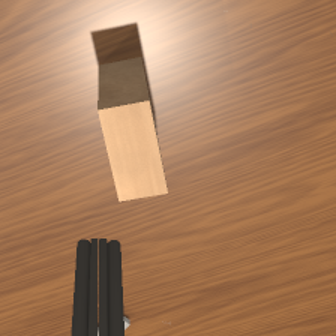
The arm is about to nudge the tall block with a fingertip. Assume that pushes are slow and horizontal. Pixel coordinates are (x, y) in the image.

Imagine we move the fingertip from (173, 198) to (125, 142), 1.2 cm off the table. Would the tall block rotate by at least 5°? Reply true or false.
true
